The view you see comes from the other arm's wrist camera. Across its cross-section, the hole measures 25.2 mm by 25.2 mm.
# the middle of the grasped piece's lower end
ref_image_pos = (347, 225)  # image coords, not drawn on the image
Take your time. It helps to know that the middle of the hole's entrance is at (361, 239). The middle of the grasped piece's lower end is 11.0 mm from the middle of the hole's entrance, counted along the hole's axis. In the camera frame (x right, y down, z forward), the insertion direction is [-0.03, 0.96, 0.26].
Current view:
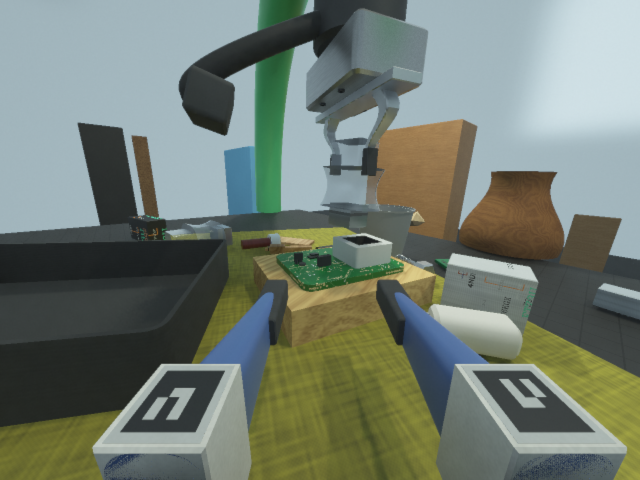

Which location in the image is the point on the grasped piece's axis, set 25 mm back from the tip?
(350, 196)
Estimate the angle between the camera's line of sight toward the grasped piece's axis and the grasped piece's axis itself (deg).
81 deg
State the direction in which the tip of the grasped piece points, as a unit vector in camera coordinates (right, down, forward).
[-0.08, 0.97, 0.23]
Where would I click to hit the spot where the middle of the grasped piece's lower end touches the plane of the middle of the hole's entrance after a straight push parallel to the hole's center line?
(346, 237)
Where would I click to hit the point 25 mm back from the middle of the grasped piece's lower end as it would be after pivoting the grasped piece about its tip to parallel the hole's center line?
(348, 196)
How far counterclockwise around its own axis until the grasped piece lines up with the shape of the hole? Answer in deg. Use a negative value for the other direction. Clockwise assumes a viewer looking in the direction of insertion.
-16
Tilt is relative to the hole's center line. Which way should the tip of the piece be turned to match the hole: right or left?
Right
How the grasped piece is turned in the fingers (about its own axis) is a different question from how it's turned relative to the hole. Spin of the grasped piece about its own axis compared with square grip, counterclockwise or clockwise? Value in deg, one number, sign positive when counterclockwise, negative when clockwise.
23
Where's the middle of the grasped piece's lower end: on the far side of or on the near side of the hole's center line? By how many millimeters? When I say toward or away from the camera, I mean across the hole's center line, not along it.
Unclear from this view: somewhere between 5.0 mm to the near side and 10.0 mm to the far side. A closer look or another angle would help.
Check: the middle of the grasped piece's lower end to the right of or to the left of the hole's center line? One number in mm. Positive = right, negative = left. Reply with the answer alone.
-13.3
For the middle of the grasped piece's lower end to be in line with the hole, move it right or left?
right
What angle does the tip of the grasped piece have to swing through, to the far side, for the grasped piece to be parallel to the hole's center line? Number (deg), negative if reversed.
2
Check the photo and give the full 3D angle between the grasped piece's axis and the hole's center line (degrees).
3 deg
